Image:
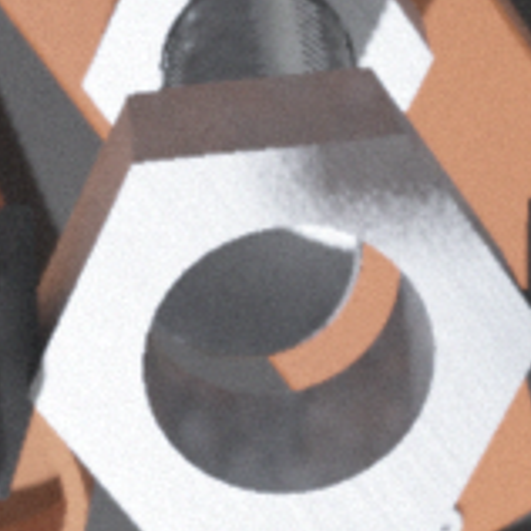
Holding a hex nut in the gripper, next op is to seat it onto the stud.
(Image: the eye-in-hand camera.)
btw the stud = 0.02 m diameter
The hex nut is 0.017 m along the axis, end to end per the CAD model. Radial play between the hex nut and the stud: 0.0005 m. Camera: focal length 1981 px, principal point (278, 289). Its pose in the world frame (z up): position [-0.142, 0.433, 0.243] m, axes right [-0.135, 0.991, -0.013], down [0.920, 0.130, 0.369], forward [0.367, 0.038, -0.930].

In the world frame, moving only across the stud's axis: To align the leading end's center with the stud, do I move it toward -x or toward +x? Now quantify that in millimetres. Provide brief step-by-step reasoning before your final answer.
Move to the right ≈ -2.1 mm, along [-0.07, 1.00, 0.00]
Move away from the viewer ≈ -0.2 mm, along [1.00, 0.07, 0.00]
x: -2.1 × -0.07 + -0.2 × 1.0 = -0.1 mm
Answer: 0.1 mm -x
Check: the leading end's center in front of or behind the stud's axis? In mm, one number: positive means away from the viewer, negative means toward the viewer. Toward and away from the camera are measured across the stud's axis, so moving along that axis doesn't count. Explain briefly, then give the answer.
Leading end at (267, 273), stud at (241, 252)
Gap along the axis ≈ 3.7 mm
Pushed straight on, it lands at (268, 256)
Its miss has a component of 2.2 px away from the viewer
Scale that way ≈ 11.68 px/mm
Offset = 2.2 / 11.68 = 0.2 mm
Answer: +0.2
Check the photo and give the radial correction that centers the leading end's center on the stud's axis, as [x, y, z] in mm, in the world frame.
[0.0, -2.2, 0.0]
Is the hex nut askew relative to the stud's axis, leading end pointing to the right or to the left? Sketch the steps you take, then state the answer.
Leading end at (267, 273)
10 mm back along its center line: (279, 324)
If it were straight, that would be at (265, 322)
The difference has a component of 14.9 px to the right
At about 13.56 px/mm, that's 14.9 / 13.56 = 1.1 mm
Its tail end leans asin(1.1 / 10) = 6° that way, so its leading end points to the left
Answer: left
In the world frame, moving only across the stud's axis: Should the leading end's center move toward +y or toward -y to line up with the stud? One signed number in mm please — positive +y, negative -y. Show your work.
Move to the right ≈ -2.1 mm, along [-0.07, 1.00, 0.00]
Move away from the viewer ≈ -0.2 mm, along [1.00, 0.07, 0.00]
y: -2.1 × 1.0 + -0.2 × 0.07 = -2.1 mm
Answer: -2.1
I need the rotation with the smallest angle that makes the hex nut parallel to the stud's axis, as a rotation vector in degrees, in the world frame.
[6, 0, 0]
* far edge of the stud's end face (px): (235, 355)
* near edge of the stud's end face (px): (248, 145)
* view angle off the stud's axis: 21 degrees
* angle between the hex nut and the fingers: 6 degrees
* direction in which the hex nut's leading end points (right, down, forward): [-0.10, -0.38, 0.92]
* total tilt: 6 degrees
